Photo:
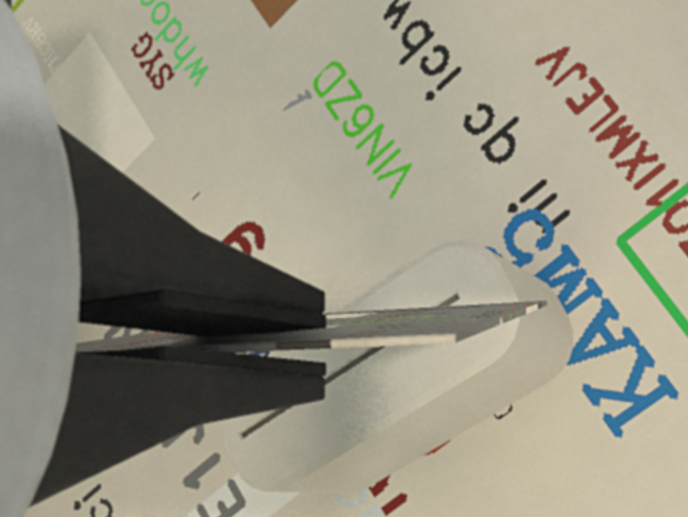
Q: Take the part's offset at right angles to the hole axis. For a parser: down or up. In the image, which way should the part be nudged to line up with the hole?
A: down
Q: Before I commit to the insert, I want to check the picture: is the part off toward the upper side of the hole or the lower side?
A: It's off toward the upper side in the picture.
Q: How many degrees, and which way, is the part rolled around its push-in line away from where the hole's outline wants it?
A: 29° clockwise.
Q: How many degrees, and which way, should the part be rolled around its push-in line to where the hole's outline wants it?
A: 29° counterclockwise.
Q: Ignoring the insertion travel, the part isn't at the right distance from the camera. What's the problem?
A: It's too close to the camera.
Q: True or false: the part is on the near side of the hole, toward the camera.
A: True
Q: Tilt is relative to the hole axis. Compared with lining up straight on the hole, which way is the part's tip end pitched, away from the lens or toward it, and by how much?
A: Away from the lens, 14°
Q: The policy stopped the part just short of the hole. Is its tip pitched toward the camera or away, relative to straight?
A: Its tip is pitched away from the camera.
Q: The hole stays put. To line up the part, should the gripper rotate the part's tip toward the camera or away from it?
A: Rotate the tip 14° toward the camera.
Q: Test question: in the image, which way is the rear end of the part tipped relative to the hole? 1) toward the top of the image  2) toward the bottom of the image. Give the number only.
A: 2
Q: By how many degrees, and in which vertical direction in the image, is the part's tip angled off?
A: 8° up
